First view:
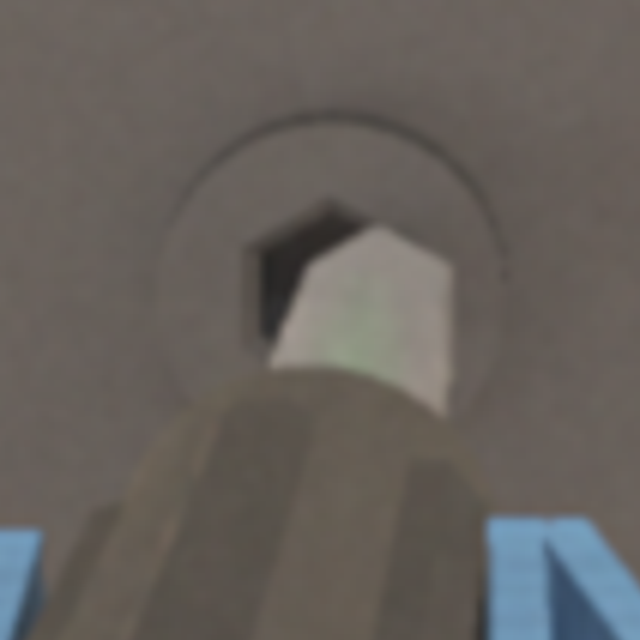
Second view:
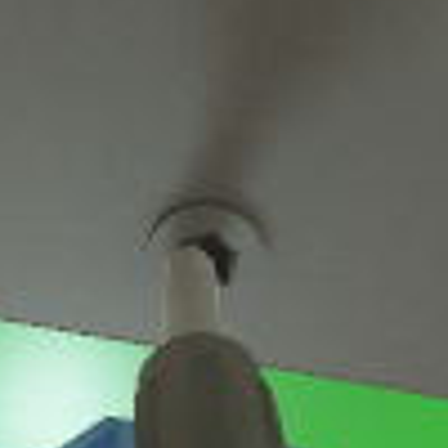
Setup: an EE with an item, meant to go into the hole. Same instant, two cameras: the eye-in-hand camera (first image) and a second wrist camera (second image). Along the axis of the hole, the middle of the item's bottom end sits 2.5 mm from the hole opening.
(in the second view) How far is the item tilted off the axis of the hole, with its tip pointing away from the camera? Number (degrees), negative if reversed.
-1
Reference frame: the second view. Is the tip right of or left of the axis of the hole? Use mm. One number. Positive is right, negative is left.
-3
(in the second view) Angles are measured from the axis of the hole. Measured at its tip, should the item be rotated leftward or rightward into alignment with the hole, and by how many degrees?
Rightward, 3°
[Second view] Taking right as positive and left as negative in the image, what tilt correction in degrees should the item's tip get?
3°
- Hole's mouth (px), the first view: (331,297)
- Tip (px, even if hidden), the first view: (380,302)
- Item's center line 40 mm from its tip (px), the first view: (305,576)
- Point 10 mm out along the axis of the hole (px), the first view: (323,351)
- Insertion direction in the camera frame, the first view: [-0.02, -0.04, 1.00]
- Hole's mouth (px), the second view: (205,263)
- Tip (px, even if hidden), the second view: (187,268)
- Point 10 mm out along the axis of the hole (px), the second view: (206,288)
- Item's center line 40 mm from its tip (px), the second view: (201,399)
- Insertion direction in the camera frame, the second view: [0.05, -0.32, 0.95]
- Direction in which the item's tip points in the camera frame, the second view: [0.00, -0.33, 0.95]
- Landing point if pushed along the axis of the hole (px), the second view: (187,262)
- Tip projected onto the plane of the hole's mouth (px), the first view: (381,290)
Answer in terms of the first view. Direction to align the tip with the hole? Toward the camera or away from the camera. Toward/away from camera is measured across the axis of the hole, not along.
Away
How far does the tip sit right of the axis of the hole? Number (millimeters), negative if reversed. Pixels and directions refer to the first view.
3
